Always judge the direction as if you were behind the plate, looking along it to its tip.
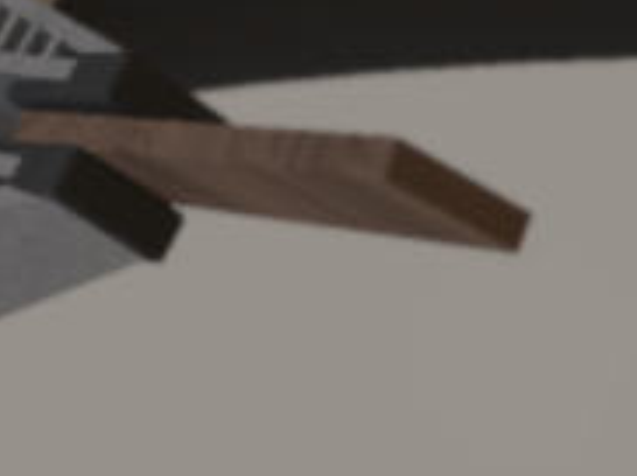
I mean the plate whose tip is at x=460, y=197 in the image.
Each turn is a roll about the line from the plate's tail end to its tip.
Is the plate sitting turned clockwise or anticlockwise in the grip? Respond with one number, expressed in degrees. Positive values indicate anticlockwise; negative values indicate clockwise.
-7
